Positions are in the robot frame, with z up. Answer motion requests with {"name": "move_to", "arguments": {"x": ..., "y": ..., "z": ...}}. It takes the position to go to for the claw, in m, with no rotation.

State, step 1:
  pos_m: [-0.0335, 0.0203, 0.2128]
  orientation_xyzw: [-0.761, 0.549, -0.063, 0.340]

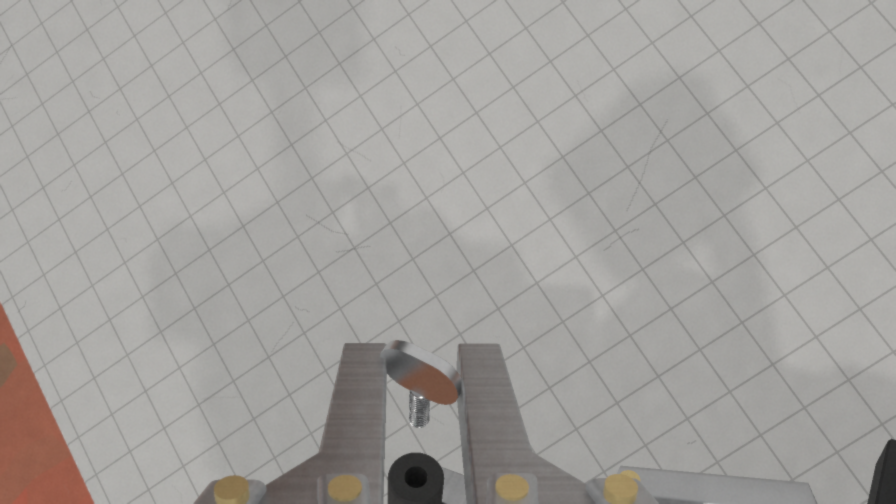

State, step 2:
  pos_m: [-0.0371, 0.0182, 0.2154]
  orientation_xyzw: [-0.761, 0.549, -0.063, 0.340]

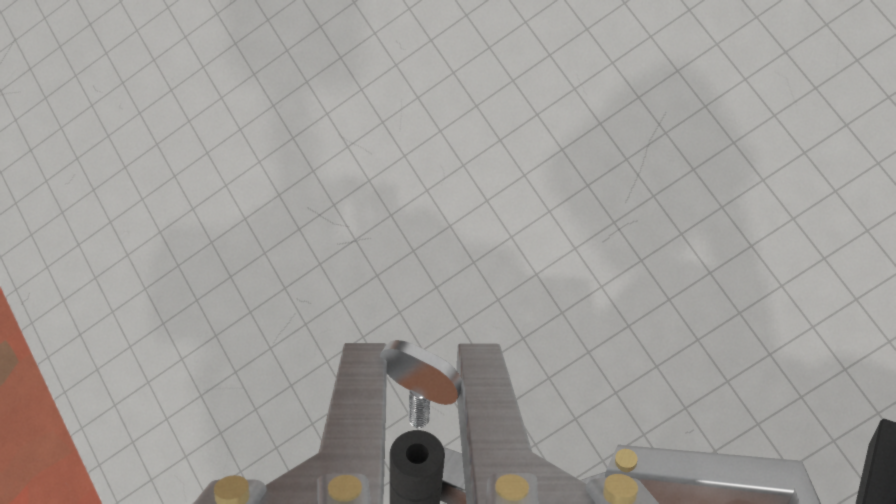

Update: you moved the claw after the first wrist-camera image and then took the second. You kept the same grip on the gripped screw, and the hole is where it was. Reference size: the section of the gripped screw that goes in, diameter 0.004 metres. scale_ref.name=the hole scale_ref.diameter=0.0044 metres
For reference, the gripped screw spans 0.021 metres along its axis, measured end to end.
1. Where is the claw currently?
[-0.0371, 0.0182, 0.2154]
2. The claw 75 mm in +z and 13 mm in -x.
{"name": "move_to", "arguments": {"x": -0.0501, "y": 0.0182, "z": 0.2904}}
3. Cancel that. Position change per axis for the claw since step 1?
[-0.0036, -0.0021, 0.0026]
